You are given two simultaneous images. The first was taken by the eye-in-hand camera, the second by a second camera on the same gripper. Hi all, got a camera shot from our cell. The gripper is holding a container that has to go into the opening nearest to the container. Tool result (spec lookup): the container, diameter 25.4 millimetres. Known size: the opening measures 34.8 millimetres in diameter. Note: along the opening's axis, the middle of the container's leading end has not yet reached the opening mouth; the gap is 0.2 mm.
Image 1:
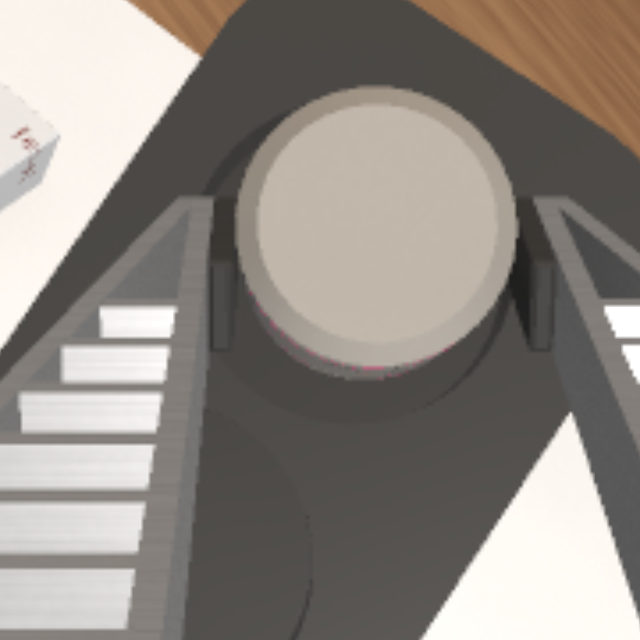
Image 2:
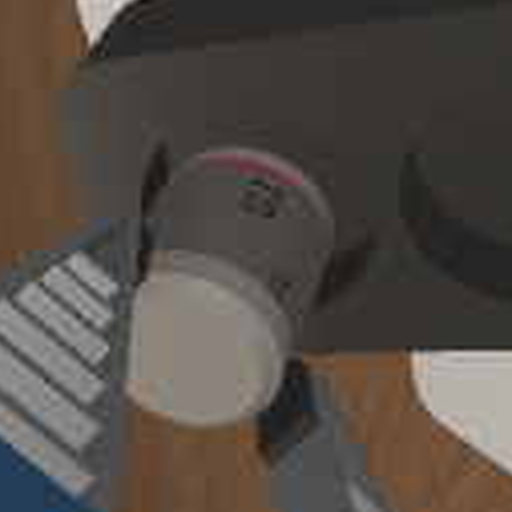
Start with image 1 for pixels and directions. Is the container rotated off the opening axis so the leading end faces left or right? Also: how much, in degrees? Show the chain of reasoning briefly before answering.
Leading end at (362, 260)
30 mm back along its center line: (375, 227)
If it were straight, that would be at (375, 227)
The difference has a component of 0.0 px left
At about 11.02 px/mm, that's 0.0 / 11.02 = 0.0 mm
Its tail end leans asin(0.0 / 30) = 0° that way
=> 0 degrees
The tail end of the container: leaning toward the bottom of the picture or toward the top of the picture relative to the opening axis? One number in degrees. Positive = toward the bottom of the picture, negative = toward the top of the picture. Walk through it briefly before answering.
Leading end at (362, 260)
30 mm back along its center line: (375, 227)
If it were straight, that would be at (375, 227)
The difference has a component of 0.0 px toward the top of the picture
At about 10.94 px/mm, that's 0.0 / 10.94 = 0.0 mm
Its tail end leans asin(0.0 / 30) = 0° that way
=> 0
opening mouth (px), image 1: (351, 260)
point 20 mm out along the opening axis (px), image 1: (358, 238)
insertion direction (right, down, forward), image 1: [0.00, 0.11, 0.99]
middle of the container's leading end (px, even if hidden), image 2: (248, 214)
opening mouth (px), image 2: (254, 219)
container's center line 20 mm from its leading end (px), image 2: (210, 299)
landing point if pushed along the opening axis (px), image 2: (249, 214)
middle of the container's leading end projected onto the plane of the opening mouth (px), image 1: (362, 260)
